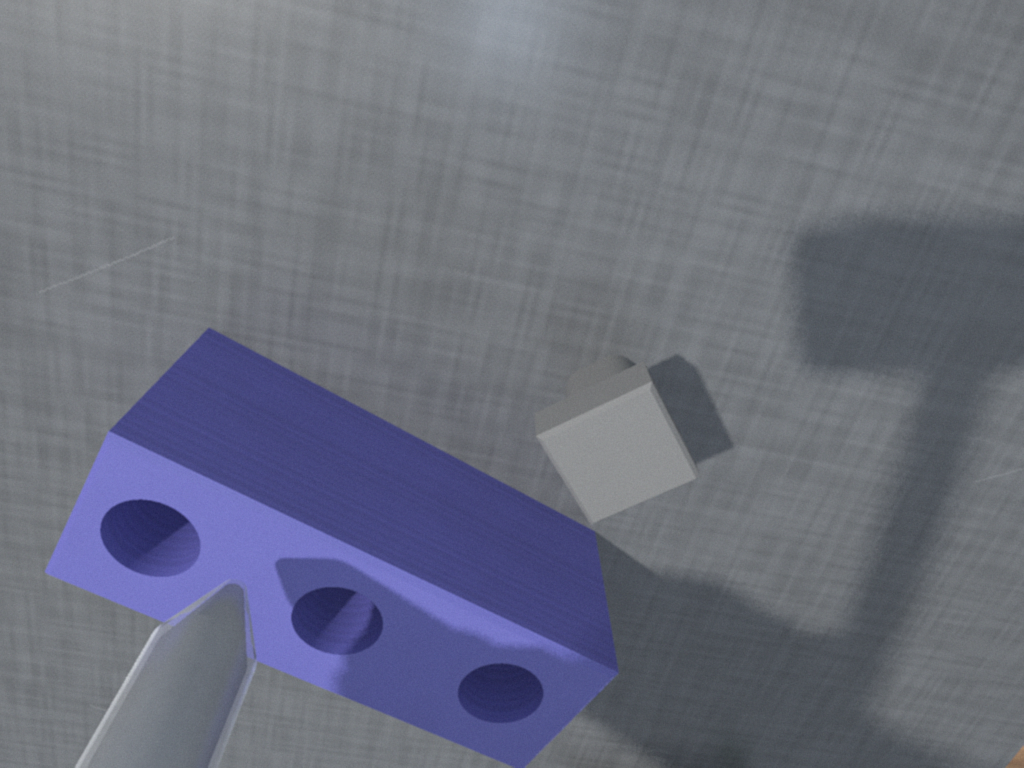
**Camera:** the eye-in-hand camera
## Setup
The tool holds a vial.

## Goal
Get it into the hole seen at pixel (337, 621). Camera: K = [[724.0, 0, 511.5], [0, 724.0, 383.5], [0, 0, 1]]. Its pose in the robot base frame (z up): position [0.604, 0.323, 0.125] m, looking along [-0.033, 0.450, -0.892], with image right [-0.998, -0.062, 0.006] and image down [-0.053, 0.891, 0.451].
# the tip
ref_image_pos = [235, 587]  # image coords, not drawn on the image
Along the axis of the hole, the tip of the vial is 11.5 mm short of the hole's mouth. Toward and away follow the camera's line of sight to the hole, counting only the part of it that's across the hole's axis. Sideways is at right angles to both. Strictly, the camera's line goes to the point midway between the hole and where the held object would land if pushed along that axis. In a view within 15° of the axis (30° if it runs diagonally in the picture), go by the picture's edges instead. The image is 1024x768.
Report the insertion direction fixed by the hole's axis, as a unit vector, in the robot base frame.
[0.00, 0.00, -1.00]
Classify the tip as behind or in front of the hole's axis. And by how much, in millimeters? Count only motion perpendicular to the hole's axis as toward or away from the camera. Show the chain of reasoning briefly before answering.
Tip at [235, 587], hole at [337, 621]
Gap along the axis ≈ 11.5 mm
Pushed straight in, it lands at [254, 547]
Its miss has a component of 47.8 px toward the viewer
Scale that way ≈ 3.71 px/mm
Offset = 47.8 / 3.71 = 12.9 mm
=> 12.9 mm in front
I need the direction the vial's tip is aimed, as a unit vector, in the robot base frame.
[0.00, 0.00, -1.00]
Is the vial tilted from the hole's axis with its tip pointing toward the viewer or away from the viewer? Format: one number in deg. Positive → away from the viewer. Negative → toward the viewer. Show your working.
If it were straight, the vial would be seen about 46° from end-on
It's seen about 46° from end-on
Its back end leans 46 - 46 = 0°
=> 0
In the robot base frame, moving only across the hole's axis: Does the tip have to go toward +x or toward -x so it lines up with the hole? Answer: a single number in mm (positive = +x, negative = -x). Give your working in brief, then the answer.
Move to the right ≈ 20.7 mm, along [-0.94, 0.33, 0.00]
Move away from the viewer ≈ 12.9 mm, along [0.33, 0.94, 0.00]
x: 20.7 × -0.94 + 12.9 × 0.33 = -15.2 mm
=> -15.2
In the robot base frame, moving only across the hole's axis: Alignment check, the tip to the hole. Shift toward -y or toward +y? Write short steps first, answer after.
Move to the right ≈ 20.7 mm, along [-0.94, 0.33, 0.00]
Move away from the viewer ≈ 12.9 mm, along [0.33, 0.94, 0.00]
y: 20.7 × 0.33 + 12.9 × 0.94 = 19.0 mm
=> +y
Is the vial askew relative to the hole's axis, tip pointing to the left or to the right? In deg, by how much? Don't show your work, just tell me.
0°
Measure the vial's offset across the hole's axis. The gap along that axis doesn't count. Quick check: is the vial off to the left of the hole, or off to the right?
It's off to the left.
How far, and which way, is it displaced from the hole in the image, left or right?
20.7 mm left
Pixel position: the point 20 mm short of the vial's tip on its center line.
[192, 676]
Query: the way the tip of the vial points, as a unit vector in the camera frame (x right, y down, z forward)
[-0.01, -0.45, 0.89]
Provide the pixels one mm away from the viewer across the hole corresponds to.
3.5
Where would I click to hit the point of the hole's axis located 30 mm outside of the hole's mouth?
[300, 750]
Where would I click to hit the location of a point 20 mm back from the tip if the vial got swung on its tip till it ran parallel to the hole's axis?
[192, 676]
